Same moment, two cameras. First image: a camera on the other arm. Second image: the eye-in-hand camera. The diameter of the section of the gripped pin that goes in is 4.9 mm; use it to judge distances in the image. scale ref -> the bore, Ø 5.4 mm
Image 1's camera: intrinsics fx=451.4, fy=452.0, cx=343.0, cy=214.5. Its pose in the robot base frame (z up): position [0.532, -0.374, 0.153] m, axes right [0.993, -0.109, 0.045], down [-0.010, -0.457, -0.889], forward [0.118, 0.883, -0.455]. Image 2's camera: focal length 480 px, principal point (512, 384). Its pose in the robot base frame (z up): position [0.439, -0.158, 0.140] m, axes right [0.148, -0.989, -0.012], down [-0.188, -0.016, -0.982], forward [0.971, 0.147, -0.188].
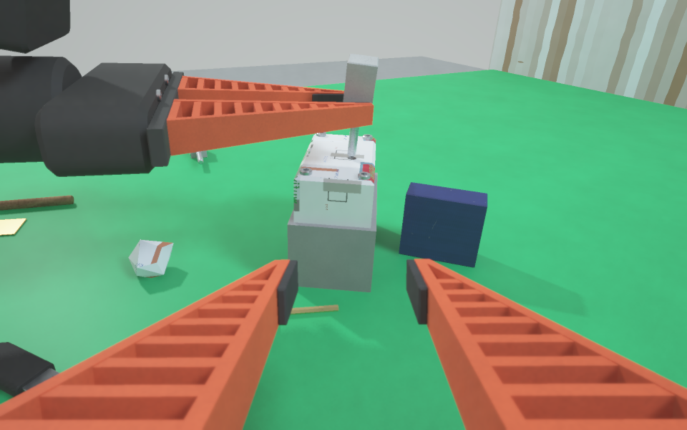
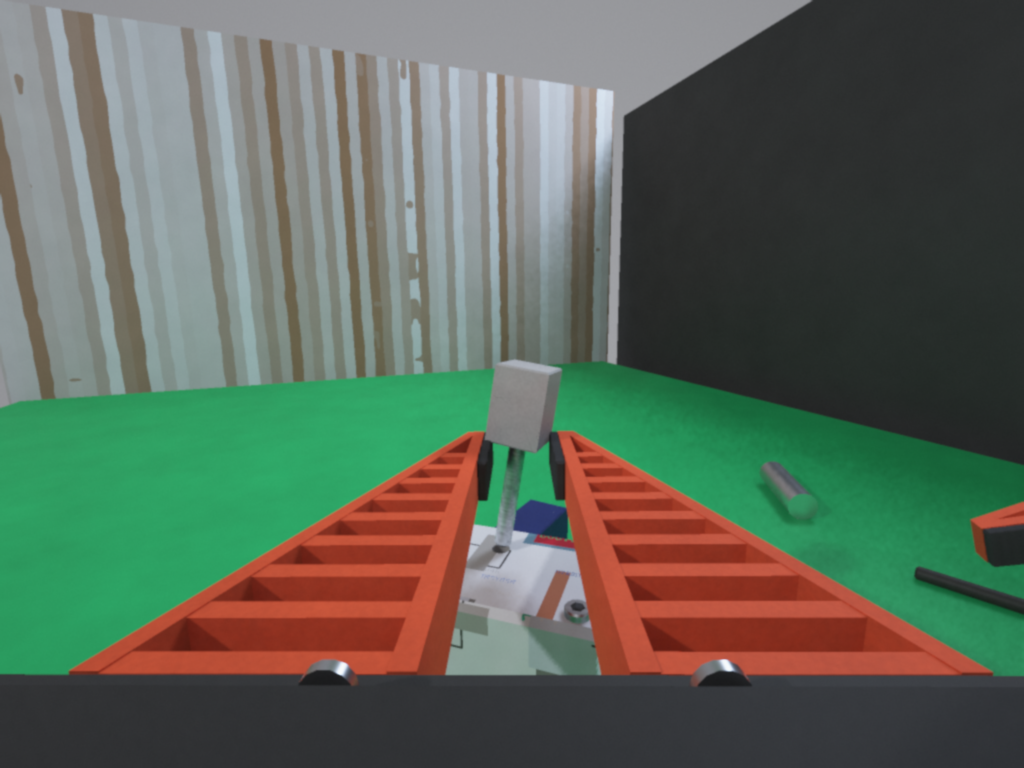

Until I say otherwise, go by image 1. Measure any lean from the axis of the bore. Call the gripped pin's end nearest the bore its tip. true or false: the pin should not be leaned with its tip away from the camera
true

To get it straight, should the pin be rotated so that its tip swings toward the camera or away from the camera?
Toward the camera

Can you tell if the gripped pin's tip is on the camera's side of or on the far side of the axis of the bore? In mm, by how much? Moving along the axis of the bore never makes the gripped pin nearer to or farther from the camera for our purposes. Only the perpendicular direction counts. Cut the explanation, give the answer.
camera's side, 0.7 mm

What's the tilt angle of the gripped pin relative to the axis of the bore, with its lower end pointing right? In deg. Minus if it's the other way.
-4
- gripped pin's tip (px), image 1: (351, 155)
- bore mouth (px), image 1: (352, 158)
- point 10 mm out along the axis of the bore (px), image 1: (353, 141)
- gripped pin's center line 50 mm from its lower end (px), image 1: (362, 66)
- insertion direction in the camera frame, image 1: [-0.05, 0.89, 0.46]
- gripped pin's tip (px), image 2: (502, 544)
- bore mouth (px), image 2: (500, 548)
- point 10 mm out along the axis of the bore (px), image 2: (500, 517)
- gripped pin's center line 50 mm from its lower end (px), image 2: (528, 378)
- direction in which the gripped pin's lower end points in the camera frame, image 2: [-0.15, 0.97, 0.17]
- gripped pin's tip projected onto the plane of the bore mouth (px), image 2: (502, 549)
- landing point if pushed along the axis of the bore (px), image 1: (351, 158)

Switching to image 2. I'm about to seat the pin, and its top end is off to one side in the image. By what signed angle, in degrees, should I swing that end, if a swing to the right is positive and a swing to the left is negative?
-9°

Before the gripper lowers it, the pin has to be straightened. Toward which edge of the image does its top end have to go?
Left
